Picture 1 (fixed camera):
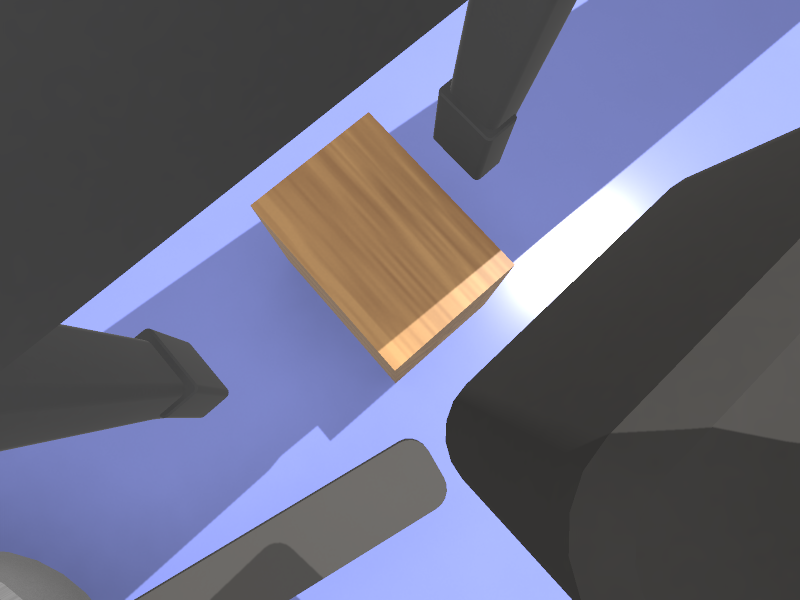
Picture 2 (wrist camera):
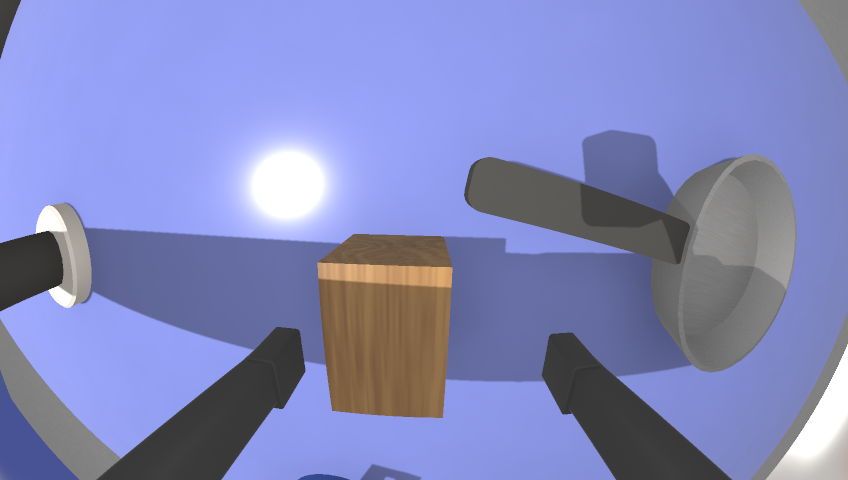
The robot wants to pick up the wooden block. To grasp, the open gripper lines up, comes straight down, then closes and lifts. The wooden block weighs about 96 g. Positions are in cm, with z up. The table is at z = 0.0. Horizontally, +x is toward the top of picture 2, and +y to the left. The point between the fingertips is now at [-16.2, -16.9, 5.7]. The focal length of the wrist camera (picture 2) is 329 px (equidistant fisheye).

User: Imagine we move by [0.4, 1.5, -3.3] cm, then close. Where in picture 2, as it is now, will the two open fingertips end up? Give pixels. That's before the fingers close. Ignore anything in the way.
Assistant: [295, 307] and [491, 313]

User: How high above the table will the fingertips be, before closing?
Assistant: 2.5 cm

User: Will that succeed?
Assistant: Yes
